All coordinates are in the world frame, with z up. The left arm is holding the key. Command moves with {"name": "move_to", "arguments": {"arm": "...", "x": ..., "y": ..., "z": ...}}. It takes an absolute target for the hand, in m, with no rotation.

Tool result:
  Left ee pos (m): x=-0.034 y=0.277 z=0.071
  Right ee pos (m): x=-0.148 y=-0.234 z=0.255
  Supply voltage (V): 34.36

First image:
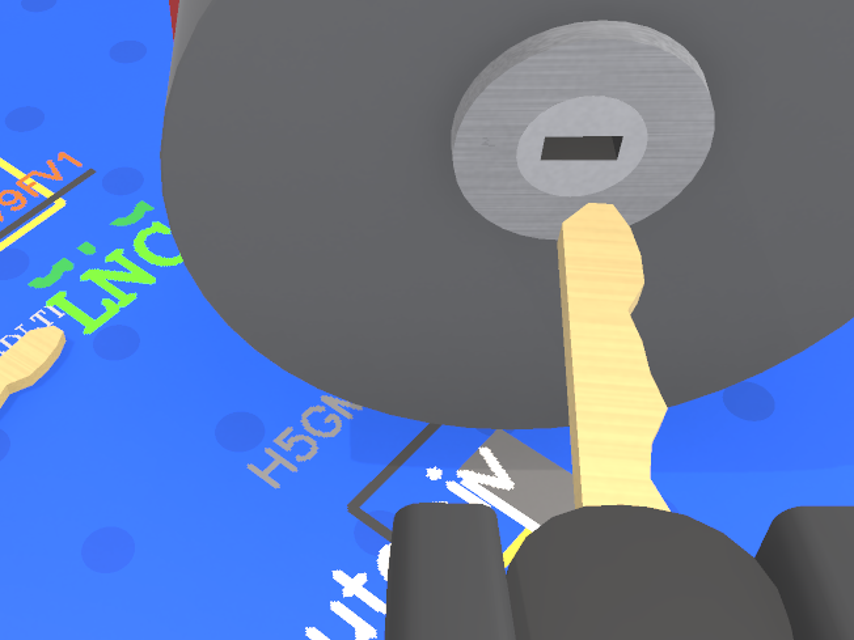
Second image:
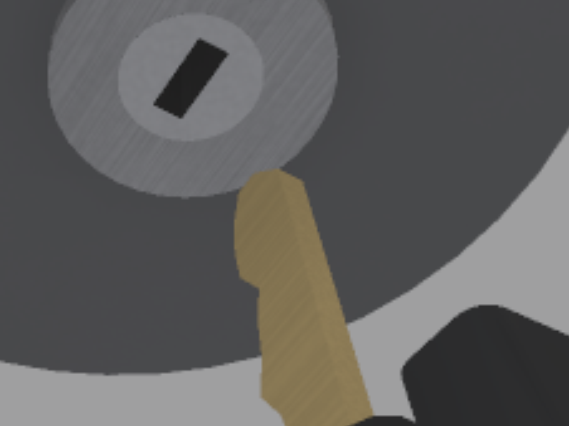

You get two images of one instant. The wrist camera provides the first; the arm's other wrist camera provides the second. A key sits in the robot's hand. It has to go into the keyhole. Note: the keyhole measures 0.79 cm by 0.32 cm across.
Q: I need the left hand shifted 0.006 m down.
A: {"name": "move_to", "arguments": {"arm": "left", "x": -0.034, "y": 0.277, "z": 0.065}}

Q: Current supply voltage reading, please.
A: 34.36 V
